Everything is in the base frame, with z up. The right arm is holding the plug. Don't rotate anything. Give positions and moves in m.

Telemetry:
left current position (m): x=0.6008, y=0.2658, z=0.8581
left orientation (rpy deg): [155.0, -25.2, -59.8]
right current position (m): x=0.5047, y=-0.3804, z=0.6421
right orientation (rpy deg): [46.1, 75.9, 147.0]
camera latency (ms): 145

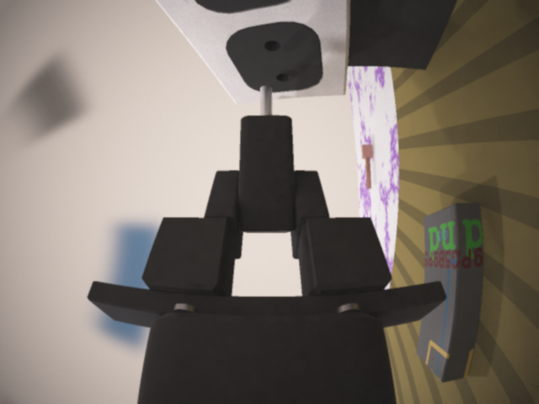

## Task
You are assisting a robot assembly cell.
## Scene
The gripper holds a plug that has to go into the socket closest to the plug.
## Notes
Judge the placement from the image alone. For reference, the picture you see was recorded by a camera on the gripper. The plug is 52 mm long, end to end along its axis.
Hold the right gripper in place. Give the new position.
x=0.5047, y=-0.3804, z=0.6421
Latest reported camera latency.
145 ms
